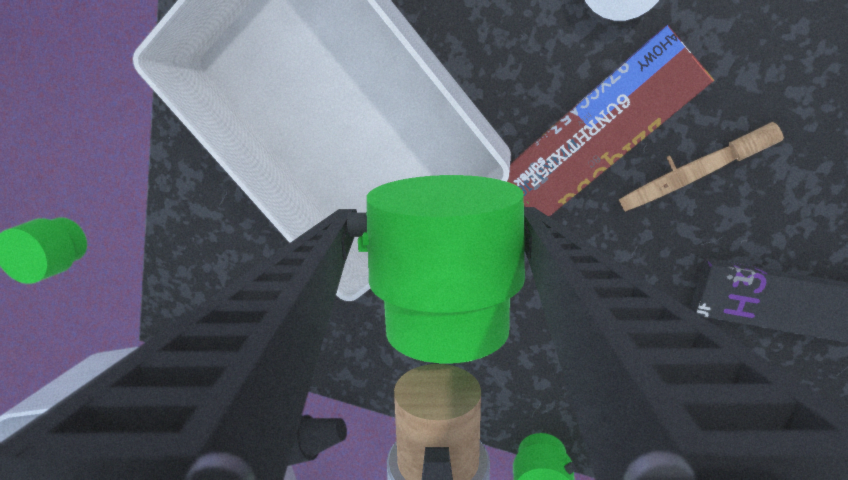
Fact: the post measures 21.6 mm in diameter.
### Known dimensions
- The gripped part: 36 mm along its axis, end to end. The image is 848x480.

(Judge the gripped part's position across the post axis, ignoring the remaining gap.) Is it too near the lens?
No

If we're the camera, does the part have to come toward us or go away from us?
toward us

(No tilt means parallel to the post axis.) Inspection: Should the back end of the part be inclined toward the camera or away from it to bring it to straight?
The back end should be inclined 2° toward the camera.

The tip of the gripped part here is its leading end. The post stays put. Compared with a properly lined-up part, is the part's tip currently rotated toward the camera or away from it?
The tip is rotated 2° toward the camera.

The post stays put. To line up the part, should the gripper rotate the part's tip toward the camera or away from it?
Rotate the tip 2° away from the camera.

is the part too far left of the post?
no

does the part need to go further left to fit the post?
yes

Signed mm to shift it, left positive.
2.6 mm
